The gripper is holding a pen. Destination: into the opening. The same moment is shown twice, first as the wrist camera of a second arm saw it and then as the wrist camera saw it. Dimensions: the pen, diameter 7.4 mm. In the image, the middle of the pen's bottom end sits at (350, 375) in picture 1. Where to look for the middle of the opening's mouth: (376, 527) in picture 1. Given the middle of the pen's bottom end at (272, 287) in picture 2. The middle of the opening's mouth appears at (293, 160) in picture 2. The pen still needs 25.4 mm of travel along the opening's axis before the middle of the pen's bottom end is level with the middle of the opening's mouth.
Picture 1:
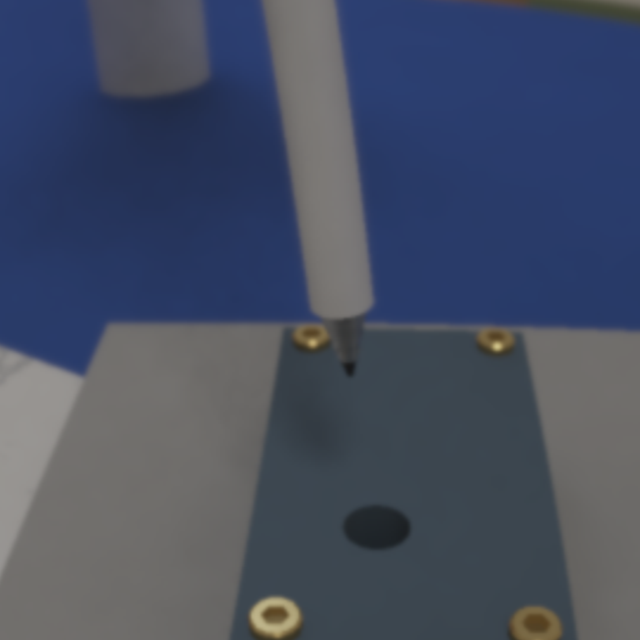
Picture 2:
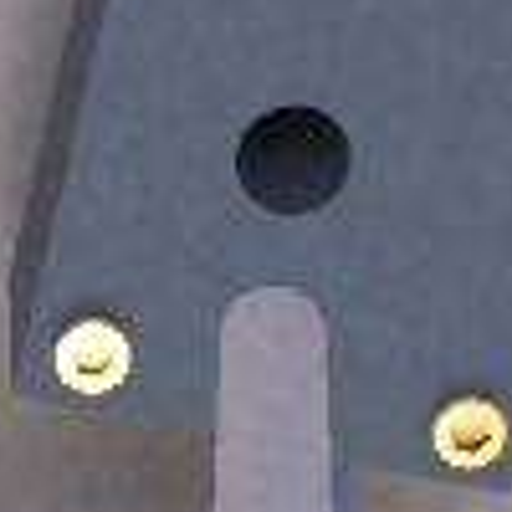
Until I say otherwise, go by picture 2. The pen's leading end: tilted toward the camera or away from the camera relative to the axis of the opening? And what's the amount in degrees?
Away, 3°
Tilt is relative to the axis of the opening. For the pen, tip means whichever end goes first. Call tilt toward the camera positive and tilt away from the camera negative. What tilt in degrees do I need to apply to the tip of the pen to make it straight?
+3°
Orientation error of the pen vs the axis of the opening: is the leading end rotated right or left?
Right
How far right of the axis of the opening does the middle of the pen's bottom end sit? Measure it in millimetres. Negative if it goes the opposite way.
-3.8
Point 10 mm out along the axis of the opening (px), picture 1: (378, 469)
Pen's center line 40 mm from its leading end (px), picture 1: (306, 52)
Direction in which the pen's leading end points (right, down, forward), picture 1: [0.19, 0.78, 0.60]
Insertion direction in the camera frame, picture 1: [0.11, 0.77, 0.63]
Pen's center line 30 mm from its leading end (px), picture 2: (272, 444)
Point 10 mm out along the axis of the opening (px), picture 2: (305, 204)
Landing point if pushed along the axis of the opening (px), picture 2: (246, 168)
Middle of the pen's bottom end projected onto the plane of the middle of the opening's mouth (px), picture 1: (350, 533)
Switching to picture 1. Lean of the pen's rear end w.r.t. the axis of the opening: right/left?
Left
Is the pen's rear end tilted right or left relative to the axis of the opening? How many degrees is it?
Left, 5°
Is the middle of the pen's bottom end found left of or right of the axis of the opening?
Left
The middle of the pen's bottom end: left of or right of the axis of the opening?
Left
